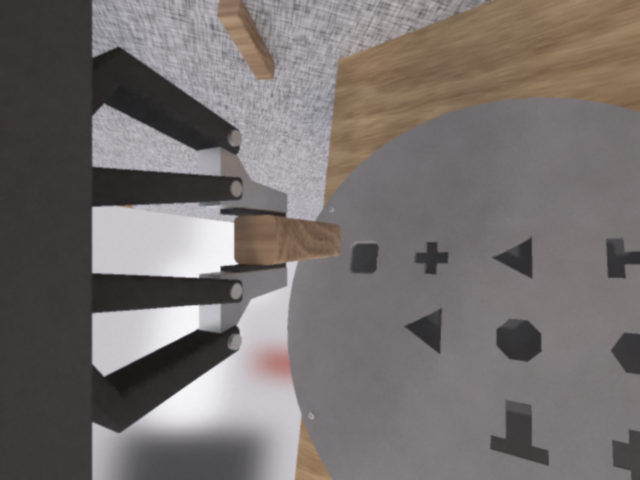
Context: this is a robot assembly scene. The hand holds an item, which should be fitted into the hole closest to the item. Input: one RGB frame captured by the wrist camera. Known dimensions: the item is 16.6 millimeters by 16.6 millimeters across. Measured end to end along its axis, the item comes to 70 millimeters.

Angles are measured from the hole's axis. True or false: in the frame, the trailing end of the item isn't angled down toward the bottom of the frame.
False
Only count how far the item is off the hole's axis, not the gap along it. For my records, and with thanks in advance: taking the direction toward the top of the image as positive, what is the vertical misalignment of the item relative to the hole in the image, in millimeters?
+1.8 mm
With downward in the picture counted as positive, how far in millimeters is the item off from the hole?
-1.8 mm
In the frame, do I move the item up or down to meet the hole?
down
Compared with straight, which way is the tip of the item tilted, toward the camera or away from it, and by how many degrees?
Away from the camera, 18°
